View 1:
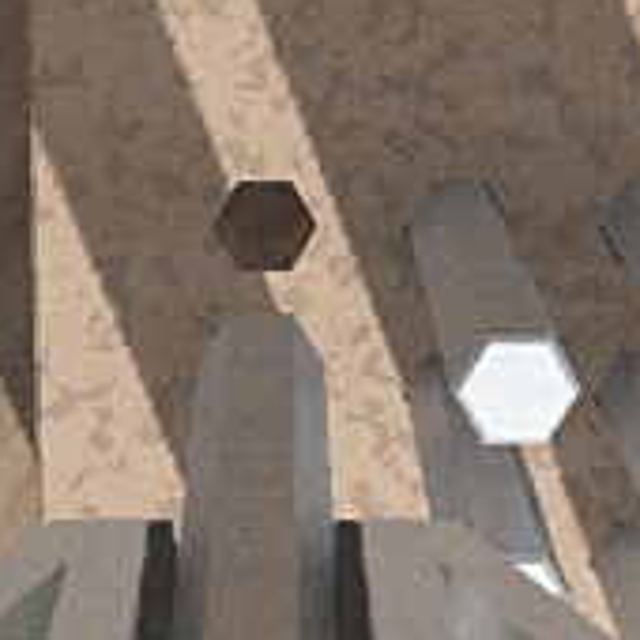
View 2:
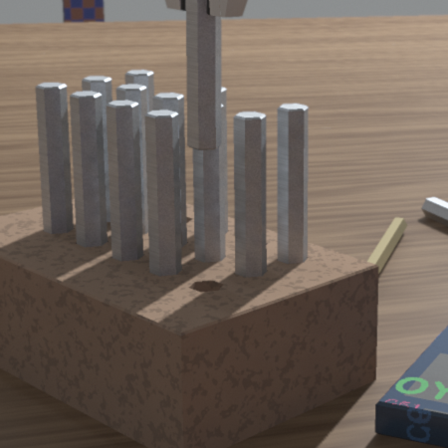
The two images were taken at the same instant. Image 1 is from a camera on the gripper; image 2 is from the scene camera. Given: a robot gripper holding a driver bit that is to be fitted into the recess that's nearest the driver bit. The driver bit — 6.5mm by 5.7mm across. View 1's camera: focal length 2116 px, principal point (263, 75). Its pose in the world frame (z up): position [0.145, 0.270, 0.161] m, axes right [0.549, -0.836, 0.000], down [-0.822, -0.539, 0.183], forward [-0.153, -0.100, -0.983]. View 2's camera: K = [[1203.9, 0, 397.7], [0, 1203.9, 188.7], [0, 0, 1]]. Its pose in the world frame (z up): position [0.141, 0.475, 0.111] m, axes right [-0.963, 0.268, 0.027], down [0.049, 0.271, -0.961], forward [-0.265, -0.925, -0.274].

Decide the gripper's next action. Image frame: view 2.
It's lined up and straight, so push it straight in.
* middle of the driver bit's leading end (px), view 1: (262, 362)
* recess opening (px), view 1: (264, 225)
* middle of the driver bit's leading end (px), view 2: (204, 146)
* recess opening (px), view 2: (206, 286)
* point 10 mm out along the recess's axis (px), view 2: (205, 237)
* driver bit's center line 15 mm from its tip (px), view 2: (204, 69)
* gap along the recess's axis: 28 mm
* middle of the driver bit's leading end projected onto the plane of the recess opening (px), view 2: (207, 286)
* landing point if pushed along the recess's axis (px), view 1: (262, 226)
